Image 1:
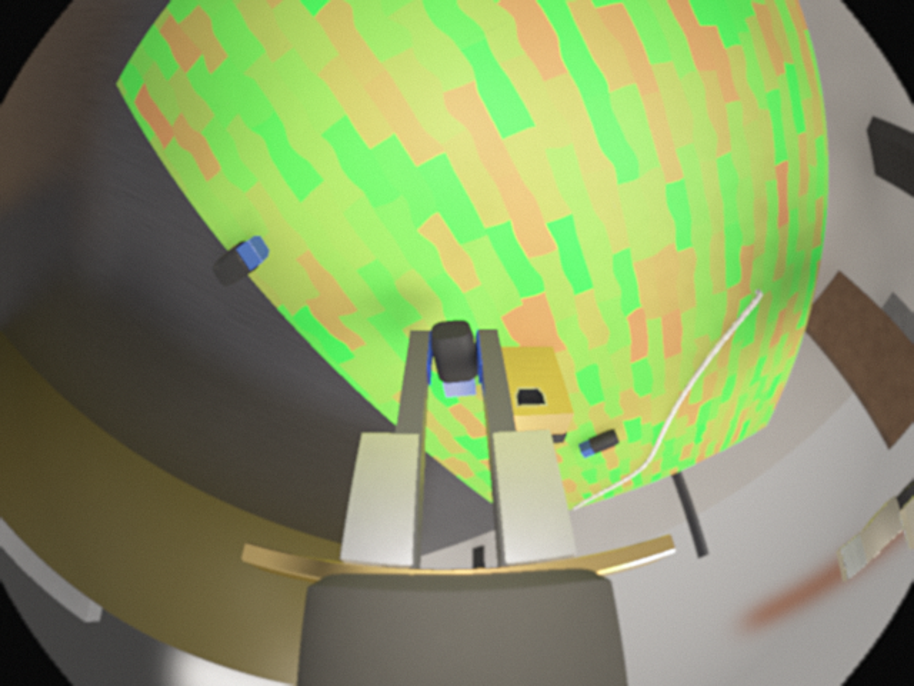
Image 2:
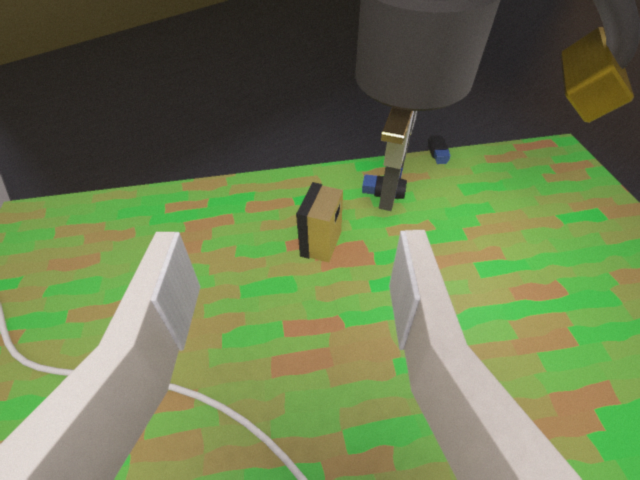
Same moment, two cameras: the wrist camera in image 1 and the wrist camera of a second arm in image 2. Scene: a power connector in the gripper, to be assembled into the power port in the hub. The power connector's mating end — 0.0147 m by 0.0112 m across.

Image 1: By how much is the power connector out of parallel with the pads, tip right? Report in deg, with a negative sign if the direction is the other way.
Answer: 6

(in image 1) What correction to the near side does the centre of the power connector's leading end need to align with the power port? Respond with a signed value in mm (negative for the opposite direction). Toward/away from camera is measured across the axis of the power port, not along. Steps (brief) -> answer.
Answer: Image 1: tip at [460, 387], power port at [530, 396]
Image 2: tip at [363, 184], power port at [337, 213]
Let g be the gap along the axis, d the offset away from image 1's camera, and s the offset to the right in image 1
s ≈ -36.3 mm
In image 1 it looks -3.6 mm out along the axis: 0.67 g + 0.74 d + 0.12 s = -3.6
In image 2 it looks 16.5 mm out along the axis: 0.98 g + 0.11 d - 0.15 s = 16.5
Solving: g = 12.4 mm, d = -10.2 mm
So: -10.2

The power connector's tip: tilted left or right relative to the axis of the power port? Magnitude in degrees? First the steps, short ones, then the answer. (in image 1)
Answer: Tip at [460, 387]
30 mm back along its center line: [452, 342]
If it were straight, that would be at [460, 340]
The difference has a component of 7.4 px left
At about 2.3 px/mm, that's 7.4 / 2.3 = 3.2 mm
Its back end leans asin(3.2 / 30) = 6° that way, so its tip points right
So: Right, 6 deg
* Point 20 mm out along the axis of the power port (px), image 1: [536, 370]
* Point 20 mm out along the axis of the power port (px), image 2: [360, 218]
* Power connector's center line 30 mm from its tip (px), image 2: [397, 188]
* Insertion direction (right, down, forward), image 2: [-0.94, -0.24, 0.23]
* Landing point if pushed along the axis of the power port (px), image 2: [349, 181]
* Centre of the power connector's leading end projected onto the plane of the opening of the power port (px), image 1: [460, 403]

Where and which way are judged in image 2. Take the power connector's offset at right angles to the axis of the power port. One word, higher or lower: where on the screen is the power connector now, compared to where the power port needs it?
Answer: higher

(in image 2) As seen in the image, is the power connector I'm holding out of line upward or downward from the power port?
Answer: upward

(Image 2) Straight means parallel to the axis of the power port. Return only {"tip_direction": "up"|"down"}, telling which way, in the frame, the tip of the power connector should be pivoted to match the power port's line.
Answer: {"tip_direction": "up"}

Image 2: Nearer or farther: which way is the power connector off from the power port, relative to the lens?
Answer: Farther

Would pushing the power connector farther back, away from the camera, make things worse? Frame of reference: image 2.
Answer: Yes
